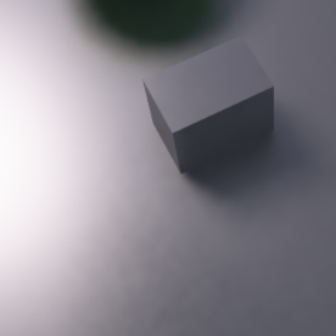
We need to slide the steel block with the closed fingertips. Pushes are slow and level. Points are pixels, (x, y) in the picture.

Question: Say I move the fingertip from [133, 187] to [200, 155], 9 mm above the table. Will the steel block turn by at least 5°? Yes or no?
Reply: Yes

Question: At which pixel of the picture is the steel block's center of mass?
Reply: [210, 105]

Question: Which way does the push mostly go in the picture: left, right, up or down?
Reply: right
